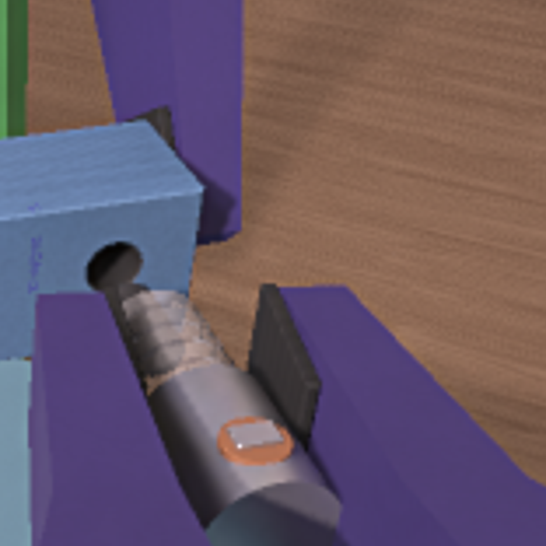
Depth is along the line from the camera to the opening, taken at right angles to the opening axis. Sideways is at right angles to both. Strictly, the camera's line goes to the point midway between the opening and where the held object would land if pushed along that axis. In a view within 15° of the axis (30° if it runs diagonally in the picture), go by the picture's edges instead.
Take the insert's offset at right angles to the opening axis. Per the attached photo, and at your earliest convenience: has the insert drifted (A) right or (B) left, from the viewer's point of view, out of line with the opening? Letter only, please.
B
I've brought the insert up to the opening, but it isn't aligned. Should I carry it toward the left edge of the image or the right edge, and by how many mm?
The right edge, 0.9 mm
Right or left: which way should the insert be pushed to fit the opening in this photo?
It should be pushed to the right.
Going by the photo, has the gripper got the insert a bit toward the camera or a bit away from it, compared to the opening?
A bit toward the camera, 2.2 mm.
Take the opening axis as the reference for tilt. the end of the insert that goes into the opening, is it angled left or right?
right
